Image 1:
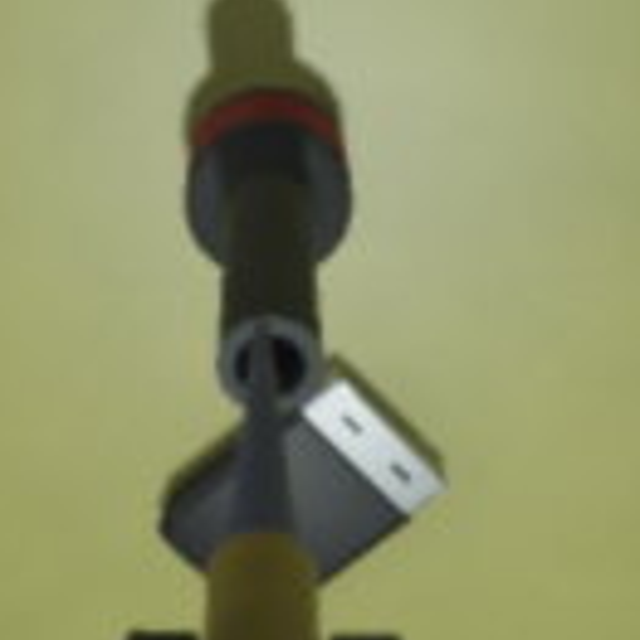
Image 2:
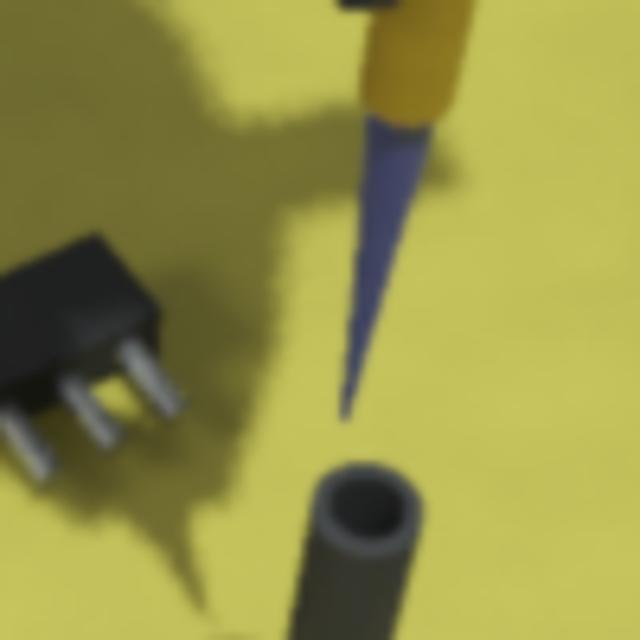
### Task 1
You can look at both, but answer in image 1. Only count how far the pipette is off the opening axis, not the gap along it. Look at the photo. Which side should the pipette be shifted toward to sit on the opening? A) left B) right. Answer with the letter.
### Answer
B
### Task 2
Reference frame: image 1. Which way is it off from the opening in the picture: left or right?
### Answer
Left
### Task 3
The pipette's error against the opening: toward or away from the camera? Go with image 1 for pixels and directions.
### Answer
Toward
